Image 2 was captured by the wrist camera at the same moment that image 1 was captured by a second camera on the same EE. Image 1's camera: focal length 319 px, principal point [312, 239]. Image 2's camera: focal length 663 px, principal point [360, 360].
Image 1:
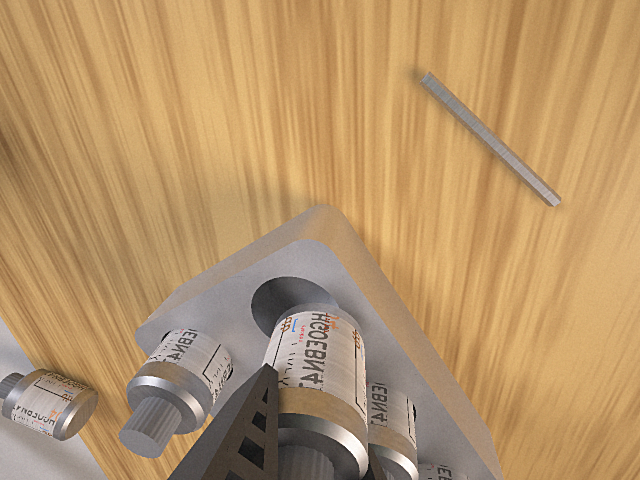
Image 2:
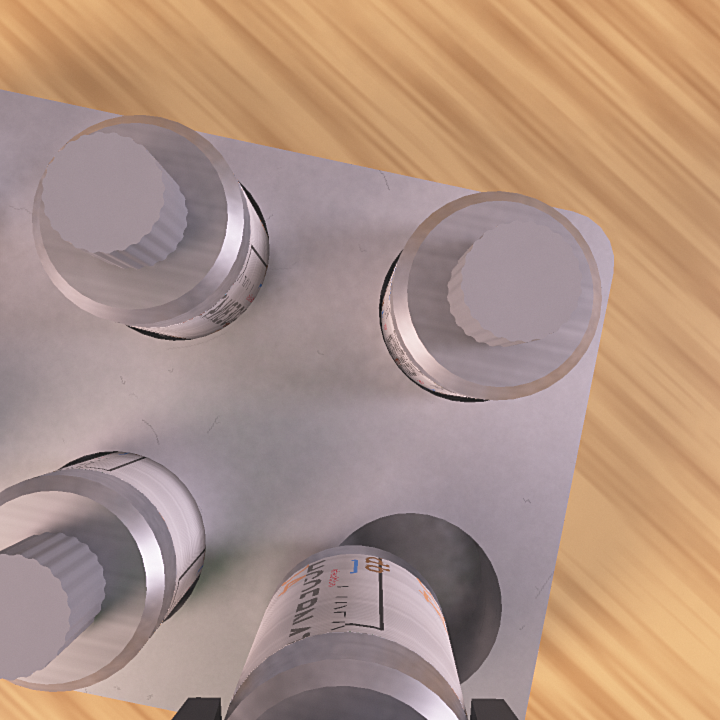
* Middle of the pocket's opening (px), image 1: [295, 315]
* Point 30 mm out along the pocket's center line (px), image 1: [269, 386]
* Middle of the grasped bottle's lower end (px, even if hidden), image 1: [318, 335]

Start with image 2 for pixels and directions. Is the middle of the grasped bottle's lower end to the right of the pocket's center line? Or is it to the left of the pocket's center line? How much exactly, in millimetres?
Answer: Left, 10.3 mm

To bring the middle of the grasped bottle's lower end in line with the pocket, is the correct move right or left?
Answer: Right
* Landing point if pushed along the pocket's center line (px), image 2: [354, 622]
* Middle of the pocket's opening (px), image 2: [409, 606]
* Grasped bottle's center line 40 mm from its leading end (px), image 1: [302, 451]

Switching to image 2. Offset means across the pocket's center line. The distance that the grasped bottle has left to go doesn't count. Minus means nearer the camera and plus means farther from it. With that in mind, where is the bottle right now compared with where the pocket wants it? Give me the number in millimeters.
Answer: +1.5 mm

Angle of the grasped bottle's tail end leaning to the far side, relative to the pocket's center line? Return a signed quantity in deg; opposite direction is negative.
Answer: +4

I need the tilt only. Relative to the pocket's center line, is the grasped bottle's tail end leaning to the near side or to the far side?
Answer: Far side
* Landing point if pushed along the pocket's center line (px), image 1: [320, 328]
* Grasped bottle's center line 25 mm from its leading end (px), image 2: [349, 711]
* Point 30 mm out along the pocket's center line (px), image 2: [429, 681]
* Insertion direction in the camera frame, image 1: [0.20, -0.46, 0.87]
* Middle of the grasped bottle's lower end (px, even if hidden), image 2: [354, 629]

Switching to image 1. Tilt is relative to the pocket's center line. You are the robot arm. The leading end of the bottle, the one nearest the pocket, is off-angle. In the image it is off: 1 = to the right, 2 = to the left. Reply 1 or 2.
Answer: 2
